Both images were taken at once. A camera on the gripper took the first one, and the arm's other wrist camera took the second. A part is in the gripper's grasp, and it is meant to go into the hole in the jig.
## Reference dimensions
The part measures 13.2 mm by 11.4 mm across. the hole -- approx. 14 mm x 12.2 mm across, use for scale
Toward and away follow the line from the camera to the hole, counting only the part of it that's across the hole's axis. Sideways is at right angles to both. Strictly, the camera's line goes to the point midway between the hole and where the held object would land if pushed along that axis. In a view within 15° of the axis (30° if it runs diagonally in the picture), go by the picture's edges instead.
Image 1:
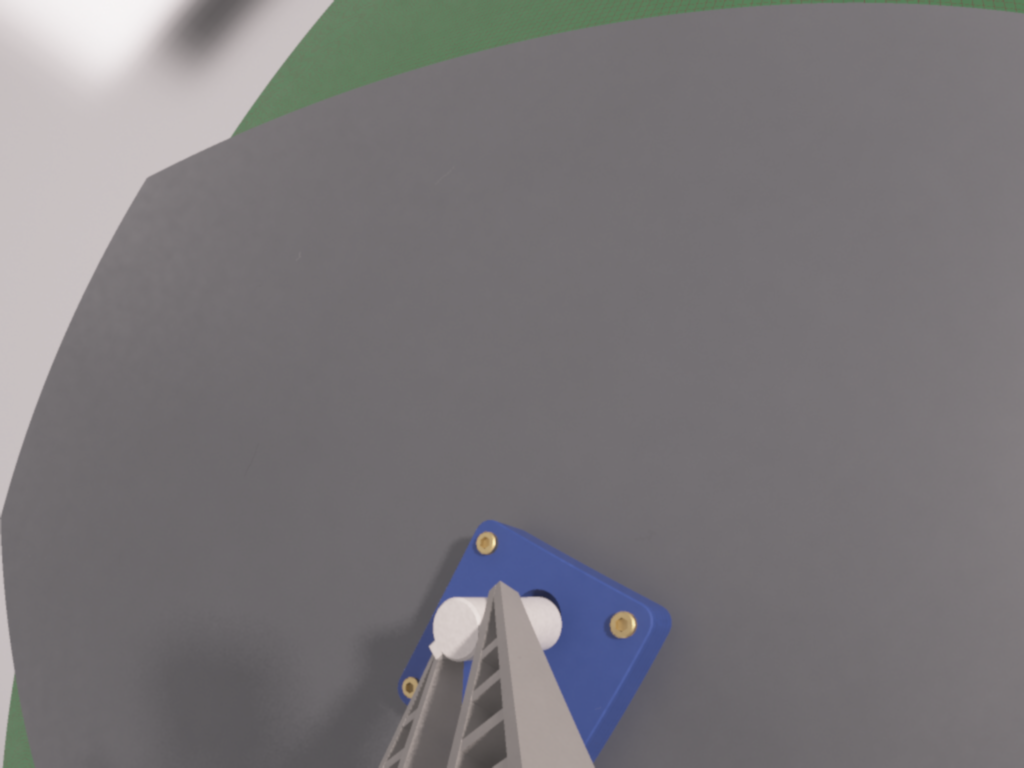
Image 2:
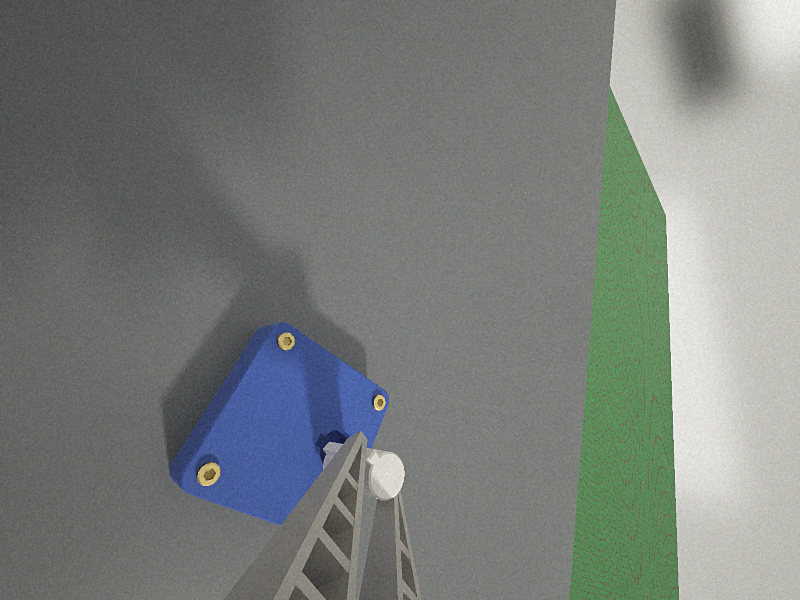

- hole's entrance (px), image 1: (536, 616)
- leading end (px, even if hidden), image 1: (539, 623)
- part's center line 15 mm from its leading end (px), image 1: (494, 627)
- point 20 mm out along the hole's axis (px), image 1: (481, 611)
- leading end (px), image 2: (339, 463)
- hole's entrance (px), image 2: (336, 449)
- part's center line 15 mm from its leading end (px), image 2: (365, 470)
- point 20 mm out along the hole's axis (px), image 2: (375, 459)
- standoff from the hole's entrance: 4 mm
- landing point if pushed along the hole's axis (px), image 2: (331, 460)
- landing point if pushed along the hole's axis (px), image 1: (549, 624)

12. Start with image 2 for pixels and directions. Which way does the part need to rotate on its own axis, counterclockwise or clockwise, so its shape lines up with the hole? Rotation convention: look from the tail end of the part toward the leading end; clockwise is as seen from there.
counterclockwise

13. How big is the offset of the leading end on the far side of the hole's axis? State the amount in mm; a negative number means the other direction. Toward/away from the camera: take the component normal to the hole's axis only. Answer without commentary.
0

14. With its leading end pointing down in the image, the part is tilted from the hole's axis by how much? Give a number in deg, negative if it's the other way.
2

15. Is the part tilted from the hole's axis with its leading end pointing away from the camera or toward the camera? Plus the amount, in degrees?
6° away

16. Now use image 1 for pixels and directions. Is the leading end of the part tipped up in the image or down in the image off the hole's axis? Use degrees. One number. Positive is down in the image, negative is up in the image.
-5

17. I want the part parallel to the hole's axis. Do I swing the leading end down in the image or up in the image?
down
